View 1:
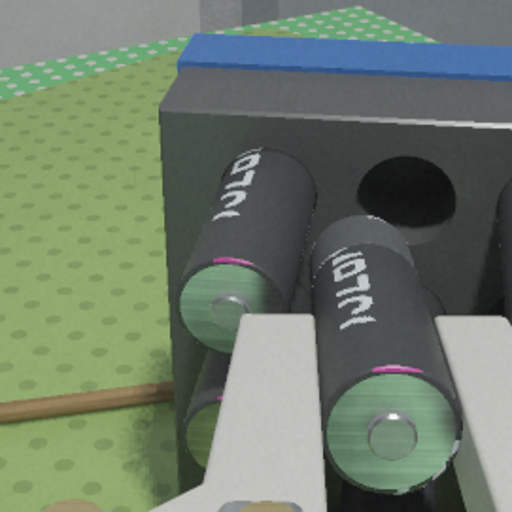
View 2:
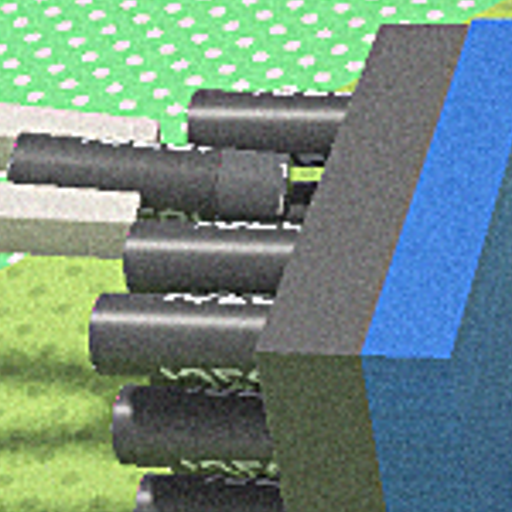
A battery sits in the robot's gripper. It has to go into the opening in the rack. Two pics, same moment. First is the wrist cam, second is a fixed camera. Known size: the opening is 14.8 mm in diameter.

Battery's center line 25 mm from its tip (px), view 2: [152, 181]
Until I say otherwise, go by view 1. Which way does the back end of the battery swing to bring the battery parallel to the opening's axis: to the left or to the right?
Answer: Left
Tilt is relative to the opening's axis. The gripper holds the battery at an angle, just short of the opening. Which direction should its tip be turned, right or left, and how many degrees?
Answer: Right, 6.7 degrees
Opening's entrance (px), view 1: [405, 201]
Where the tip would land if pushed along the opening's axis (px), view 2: [354, 194]
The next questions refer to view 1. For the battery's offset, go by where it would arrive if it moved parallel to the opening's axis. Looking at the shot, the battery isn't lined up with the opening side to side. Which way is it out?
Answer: Left
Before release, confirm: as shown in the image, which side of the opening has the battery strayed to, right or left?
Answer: Left
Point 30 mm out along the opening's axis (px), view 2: [184, 192]
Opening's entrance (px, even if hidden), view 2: [344, 195]
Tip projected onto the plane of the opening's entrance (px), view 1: [365, 223]
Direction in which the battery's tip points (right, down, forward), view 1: [0.00, -0.32, 0.95]
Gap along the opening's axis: 12 mm
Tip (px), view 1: [359, 263]
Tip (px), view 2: [288, 192]
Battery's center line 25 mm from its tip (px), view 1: [373, 333]
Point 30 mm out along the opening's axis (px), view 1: [397, 306]
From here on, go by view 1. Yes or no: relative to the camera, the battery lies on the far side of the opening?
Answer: Yes
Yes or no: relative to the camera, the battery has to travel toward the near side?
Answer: Yes
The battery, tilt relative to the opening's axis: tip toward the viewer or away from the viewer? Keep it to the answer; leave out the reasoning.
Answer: Away
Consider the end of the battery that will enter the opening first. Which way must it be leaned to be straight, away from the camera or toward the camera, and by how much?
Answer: Toward the camera, 10.0°
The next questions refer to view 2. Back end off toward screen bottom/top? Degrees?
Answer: Toward screen top, 3.4°
